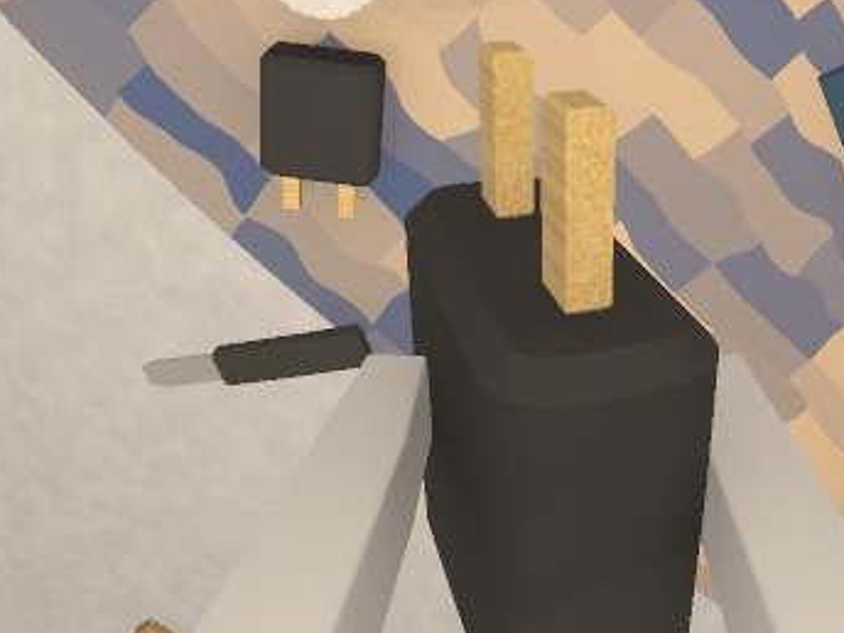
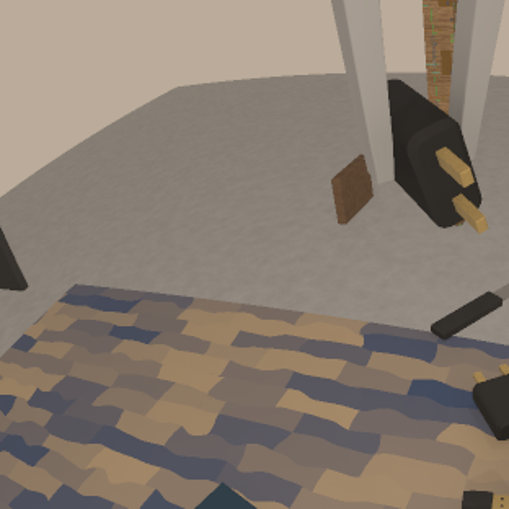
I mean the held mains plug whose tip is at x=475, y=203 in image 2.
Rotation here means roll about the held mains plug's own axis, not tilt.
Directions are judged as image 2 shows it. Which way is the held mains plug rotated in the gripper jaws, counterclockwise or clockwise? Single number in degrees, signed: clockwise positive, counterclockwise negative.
-18

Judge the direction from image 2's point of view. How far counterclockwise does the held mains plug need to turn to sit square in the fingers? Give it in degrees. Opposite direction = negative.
-18

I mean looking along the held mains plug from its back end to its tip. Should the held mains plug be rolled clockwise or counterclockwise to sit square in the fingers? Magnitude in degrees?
Counterclockwise, 18 degrees
